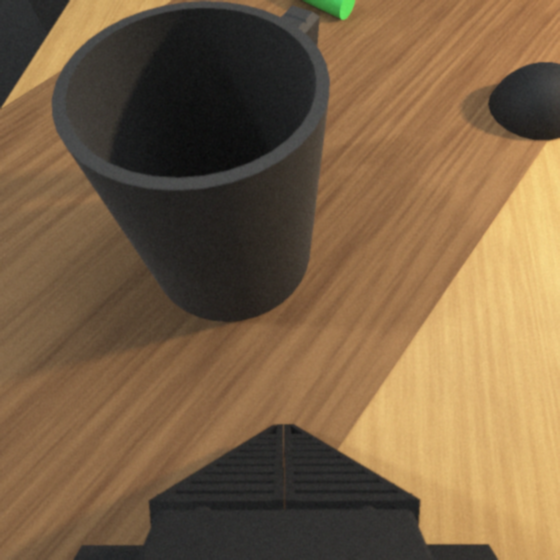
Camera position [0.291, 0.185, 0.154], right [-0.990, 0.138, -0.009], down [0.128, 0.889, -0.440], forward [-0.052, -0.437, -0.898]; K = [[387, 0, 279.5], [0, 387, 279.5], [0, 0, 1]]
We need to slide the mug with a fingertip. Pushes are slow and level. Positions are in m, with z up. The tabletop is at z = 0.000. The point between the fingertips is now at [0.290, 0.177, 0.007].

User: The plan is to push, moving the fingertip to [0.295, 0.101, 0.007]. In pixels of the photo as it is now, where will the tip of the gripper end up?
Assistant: [247, 256]

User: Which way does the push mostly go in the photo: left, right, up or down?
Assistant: up

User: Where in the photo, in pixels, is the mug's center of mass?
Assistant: [229, 186]

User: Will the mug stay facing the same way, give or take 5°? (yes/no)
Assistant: yes

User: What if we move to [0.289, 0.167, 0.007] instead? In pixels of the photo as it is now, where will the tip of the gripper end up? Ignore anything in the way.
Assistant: [283, 412]

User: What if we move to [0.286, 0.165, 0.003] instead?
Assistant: [289, 407]

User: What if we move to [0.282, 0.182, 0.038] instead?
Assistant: [317, 452]

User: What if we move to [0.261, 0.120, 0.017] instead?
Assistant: [336, 276]
